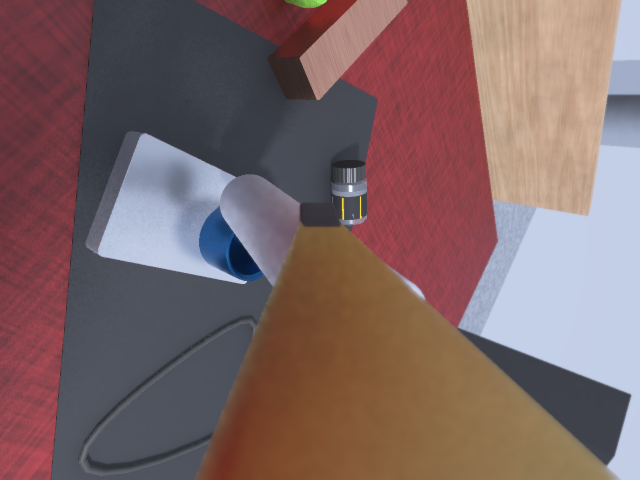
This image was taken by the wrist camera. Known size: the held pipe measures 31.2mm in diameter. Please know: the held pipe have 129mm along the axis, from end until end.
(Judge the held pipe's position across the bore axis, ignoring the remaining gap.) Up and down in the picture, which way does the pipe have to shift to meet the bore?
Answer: Down
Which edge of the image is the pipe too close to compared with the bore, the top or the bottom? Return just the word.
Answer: top
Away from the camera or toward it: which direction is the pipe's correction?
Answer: Away from the camera.
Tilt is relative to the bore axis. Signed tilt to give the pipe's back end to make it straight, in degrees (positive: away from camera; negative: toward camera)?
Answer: +21°
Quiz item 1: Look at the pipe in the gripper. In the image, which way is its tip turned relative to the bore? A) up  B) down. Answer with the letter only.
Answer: A
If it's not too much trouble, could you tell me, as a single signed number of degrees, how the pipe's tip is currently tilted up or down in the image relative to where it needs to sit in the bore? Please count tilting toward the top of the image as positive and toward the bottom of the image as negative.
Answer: +12°
